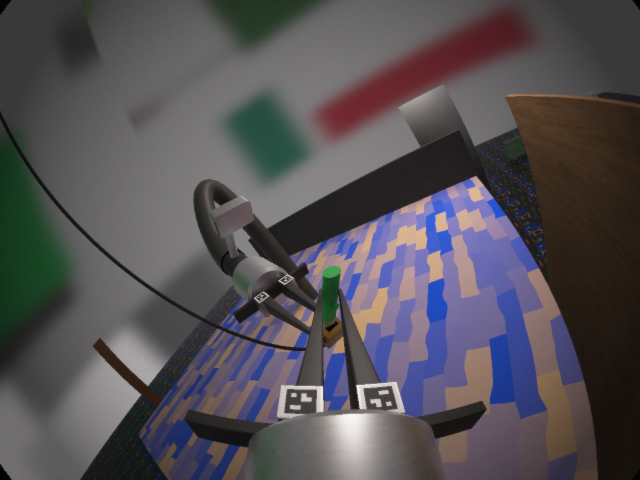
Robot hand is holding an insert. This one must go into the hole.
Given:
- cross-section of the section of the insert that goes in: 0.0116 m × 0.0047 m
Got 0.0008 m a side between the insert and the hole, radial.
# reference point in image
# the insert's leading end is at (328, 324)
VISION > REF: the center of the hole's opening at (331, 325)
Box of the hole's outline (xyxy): [324, 319, 338, 332]
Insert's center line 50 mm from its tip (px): (330, 294)
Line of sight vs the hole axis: 26.0°
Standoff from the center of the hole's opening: 10.0 mm
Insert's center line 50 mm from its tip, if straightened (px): (329, 295)
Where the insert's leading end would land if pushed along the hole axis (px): (328, 328)
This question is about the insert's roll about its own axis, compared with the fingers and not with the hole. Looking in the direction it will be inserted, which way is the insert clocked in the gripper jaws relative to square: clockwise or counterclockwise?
Counterclockwise
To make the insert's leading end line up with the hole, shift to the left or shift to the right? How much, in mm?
Right, 3.0 mm
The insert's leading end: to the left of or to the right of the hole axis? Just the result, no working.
Left
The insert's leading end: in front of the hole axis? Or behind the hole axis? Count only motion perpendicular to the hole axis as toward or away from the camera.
In front
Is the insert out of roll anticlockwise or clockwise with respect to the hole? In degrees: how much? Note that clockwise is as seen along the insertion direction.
Clockwise, 14.0°
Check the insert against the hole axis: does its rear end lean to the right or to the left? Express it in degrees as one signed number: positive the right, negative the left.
0.6
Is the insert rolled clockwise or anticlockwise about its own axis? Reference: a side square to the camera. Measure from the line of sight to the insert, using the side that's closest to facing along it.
Anticlockwise
